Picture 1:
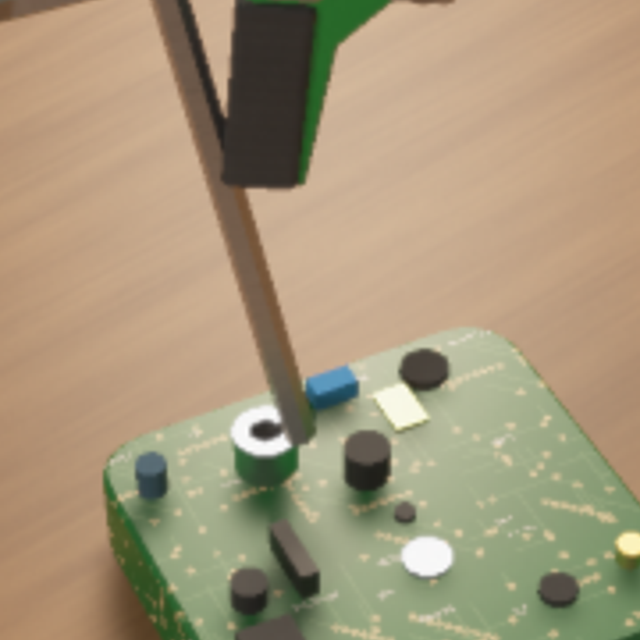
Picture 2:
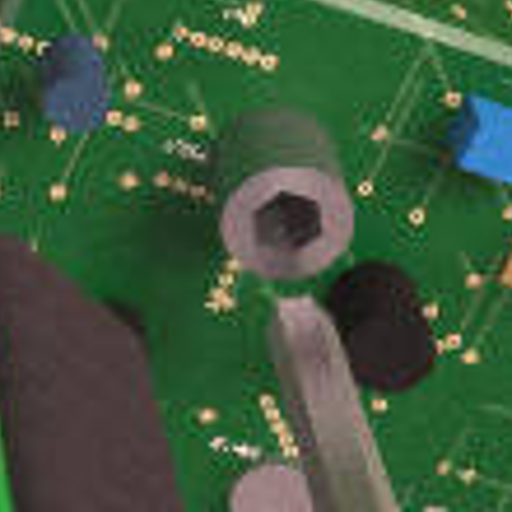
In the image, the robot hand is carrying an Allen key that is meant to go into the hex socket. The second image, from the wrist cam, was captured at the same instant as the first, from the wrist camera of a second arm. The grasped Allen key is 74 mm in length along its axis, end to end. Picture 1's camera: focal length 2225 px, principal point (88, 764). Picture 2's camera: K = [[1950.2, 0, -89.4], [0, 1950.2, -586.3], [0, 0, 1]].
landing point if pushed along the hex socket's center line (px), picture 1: (301, 450)
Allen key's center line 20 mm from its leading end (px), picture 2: (349, 488)
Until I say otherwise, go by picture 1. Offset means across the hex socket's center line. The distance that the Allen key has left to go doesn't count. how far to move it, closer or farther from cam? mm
farther, 4 mm
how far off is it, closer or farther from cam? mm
closer, 4 mm
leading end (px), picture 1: (301, 437)
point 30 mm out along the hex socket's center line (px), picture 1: (261, 266)
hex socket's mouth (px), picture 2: (287, 223)
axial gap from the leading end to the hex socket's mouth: 2 mm
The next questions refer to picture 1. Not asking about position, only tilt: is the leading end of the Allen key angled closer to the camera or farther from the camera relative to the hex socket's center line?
closer
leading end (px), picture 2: (298, 325)
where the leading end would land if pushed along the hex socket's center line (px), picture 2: (292, 300)
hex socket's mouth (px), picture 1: (265, 430)
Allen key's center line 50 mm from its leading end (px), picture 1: (207, 123)
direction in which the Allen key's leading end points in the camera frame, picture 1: [0.30, 0.70, 0.65]
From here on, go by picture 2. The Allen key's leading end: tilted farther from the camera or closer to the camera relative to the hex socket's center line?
farther
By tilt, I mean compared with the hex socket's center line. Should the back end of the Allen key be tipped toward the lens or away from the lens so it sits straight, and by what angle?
Away from the lens, 16°
